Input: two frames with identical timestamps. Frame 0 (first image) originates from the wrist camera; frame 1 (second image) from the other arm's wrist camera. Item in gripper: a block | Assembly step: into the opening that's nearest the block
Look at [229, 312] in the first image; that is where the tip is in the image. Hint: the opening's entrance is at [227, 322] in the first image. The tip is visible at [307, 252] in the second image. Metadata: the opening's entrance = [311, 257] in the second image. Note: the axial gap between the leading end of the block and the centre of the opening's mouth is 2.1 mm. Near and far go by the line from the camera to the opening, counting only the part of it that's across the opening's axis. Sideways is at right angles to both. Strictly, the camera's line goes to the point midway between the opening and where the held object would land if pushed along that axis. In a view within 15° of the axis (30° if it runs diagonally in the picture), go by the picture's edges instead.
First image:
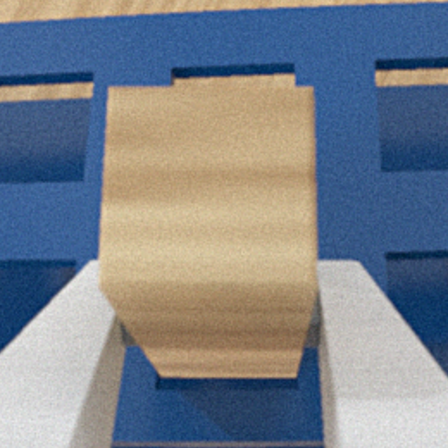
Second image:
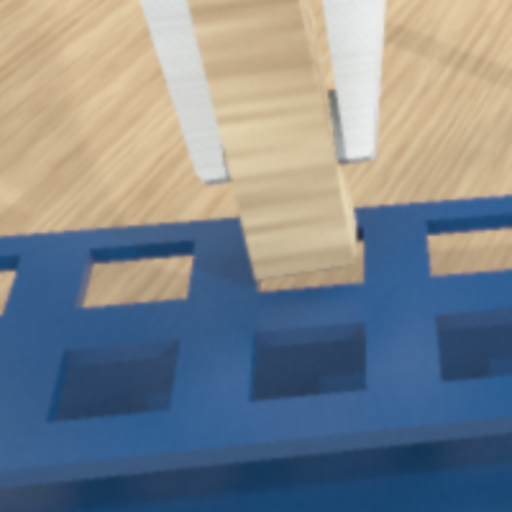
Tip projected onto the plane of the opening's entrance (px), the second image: [309, 260]
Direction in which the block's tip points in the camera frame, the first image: [0.00, 0.37, 0.93]
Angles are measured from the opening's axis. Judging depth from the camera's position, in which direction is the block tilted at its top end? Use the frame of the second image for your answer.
Away from the camera's position
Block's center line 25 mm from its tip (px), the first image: [223, 276]
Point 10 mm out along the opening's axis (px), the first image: [219, 302]
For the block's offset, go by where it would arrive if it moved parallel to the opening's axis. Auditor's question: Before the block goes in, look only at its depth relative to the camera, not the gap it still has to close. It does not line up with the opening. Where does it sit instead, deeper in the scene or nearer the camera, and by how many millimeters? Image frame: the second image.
Nearer the camera, 0.8 mm
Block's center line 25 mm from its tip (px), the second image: [284, 148]
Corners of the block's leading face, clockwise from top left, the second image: [265, 239], [353, 225], [352, 265], [259, 280]
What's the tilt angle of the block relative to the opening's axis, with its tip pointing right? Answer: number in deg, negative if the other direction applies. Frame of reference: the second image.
4
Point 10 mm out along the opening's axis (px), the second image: [306, 219]
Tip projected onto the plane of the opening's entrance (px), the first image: [230, 316]
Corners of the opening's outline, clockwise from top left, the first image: [160, 258], [297, 254], [298, 389], [155, 390]
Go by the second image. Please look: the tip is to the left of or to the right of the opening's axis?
Left
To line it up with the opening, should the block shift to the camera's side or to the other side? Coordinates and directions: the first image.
the camera's side
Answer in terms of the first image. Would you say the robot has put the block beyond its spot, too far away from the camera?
Yes
